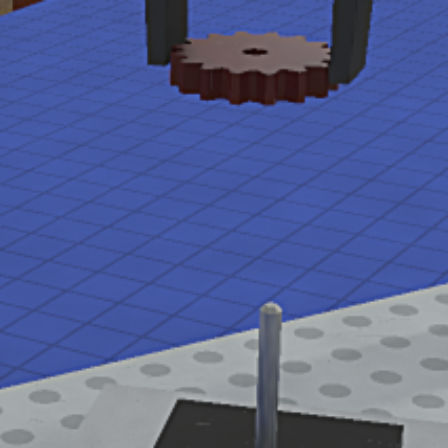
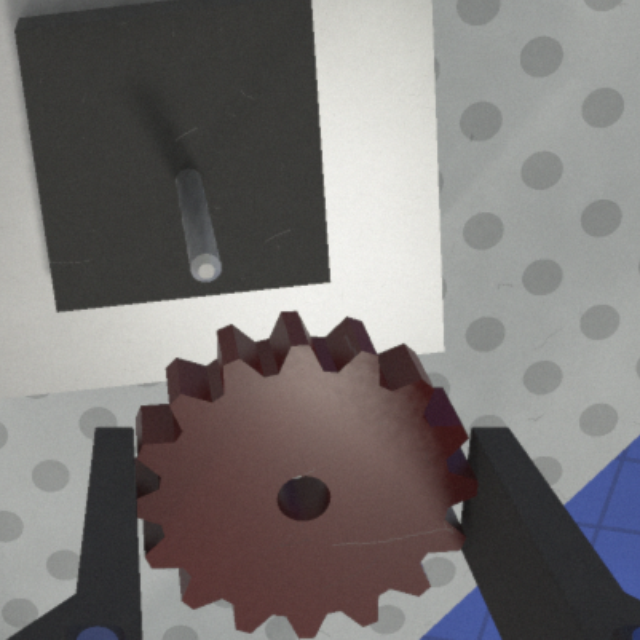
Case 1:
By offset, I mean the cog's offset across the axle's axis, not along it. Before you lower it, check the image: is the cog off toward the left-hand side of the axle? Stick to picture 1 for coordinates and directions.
Yes
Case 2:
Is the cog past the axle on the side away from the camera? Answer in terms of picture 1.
No
